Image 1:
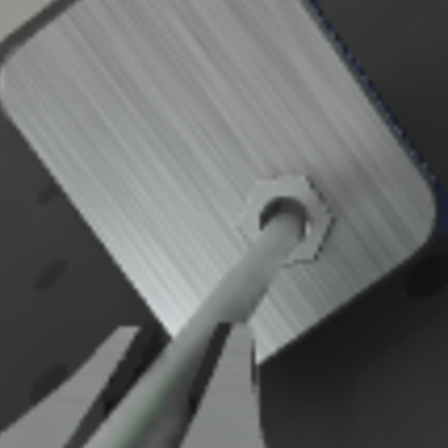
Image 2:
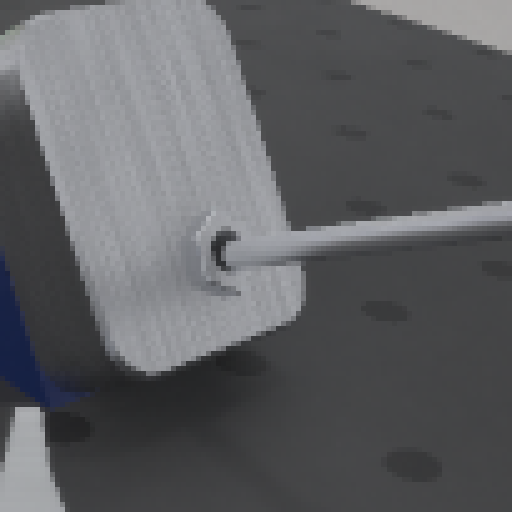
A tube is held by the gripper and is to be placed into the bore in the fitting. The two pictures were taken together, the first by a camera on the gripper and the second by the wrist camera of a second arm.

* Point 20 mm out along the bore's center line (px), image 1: [270, 229]
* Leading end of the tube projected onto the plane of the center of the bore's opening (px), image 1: [285, 229]
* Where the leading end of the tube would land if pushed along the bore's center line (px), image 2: [228, 257]
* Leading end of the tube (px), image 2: [235, 255]
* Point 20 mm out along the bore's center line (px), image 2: [296, 232]
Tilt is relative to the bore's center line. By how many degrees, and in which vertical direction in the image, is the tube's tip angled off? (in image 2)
5° up
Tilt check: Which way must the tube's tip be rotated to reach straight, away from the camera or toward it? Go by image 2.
The tip must be rotated 3° toward the camera.
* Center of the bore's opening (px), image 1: [285, 222]
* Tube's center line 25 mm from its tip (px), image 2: [320, 244]
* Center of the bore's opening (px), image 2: [229, 251]
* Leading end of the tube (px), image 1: [284, 230]
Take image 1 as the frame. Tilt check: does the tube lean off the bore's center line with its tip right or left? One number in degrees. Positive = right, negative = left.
-1
